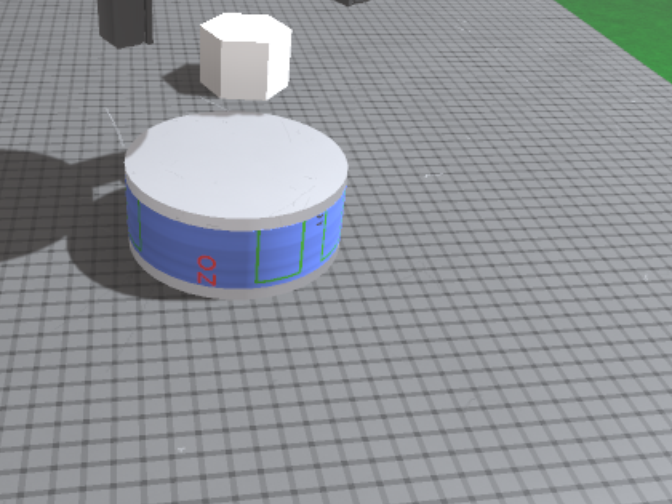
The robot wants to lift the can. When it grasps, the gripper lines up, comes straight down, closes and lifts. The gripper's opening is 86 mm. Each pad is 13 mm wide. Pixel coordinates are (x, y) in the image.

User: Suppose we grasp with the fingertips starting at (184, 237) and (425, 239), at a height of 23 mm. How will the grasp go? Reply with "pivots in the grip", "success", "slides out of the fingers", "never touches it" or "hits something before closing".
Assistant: hits something before closing
